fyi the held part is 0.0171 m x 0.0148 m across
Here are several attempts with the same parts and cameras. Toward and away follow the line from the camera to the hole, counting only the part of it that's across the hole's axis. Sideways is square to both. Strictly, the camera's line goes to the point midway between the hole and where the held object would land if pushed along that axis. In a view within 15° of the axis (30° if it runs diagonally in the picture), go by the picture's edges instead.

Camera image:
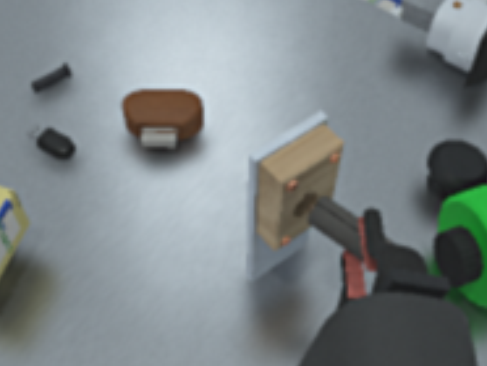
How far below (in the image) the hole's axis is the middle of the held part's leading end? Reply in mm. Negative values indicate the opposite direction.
-2
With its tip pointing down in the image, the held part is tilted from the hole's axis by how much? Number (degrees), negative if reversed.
10
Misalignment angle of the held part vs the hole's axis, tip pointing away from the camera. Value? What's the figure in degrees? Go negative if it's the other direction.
-11
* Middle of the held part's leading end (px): (315,208)
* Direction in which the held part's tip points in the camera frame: [-0.78, -0.57, 0.27]

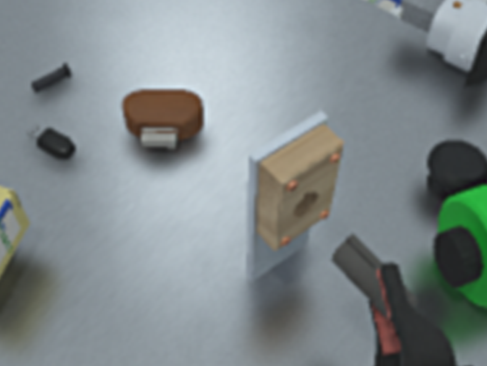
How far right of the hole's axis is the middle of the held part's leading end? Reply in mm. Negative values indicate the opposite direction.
-2
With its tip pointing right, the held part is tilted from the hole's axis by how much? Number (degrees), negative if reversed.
0
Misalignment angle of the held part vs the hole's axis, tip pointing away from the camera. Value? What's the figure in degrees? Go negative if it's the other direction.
0
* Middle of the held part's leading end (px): (343,248)
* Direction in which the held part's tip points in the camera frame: [-0.60, -0.67, 0.42]

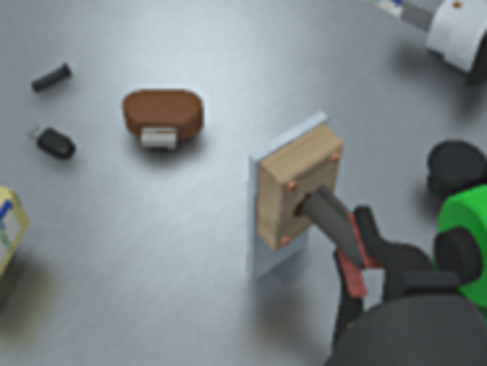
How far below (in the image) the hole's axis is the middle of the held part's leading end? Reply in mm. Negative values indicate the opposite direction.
-4
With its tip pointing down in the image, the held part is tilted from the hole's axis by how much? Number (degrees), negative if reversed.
0
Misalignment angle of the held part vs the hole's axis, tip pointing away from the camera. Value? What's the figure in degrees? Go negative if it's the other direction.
0
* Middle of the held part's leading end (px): (313,199)
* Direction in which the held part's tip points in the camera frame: [-0.60, -0.67, 0.43]

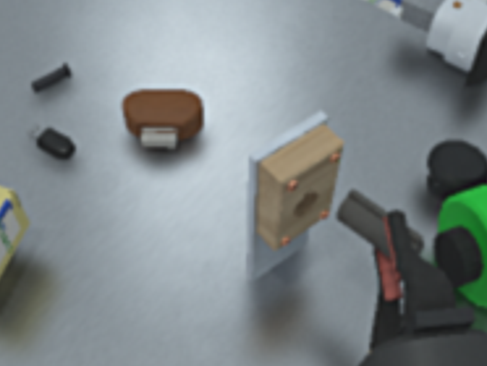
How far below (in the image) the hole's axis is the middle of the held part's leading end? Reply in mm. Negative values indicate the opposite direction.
-12
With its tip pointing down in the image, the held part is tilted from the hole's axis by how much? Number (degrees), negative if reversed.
9
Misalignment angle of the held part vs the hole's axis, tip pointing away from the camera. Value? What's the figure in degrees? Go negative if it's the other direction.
3
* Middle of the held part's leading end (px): (345,206)
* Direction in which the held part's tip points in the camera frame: [-0.68, -0.55, 0.48]

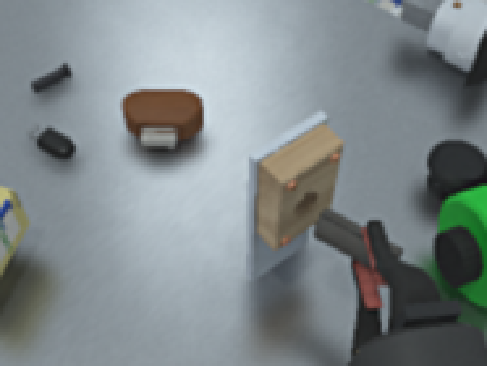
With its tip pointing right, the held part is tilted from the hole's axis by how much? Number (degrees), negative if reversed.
-16
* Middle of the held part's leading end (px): (320,222)
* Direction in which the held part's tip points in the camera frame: [-0.82, -0.47, 0.32]

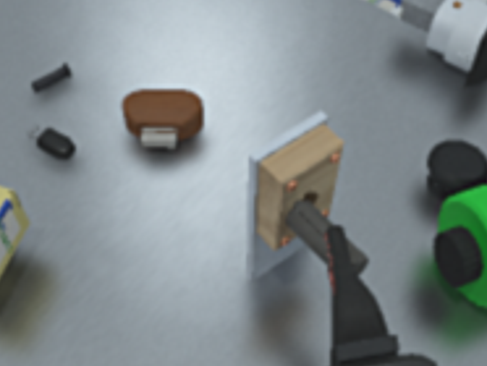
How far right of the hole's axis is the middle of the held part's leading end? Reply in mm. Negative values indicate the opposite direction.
-5
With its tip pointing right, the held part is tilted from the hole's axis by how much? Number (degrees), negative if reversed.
-1
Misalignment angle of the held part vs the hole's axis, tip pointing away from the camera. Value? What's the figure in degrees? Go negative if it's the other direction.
2
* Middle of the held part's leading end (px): (297,212)
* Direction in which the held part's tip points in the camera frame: [-0.61, -0.65, 0.46]
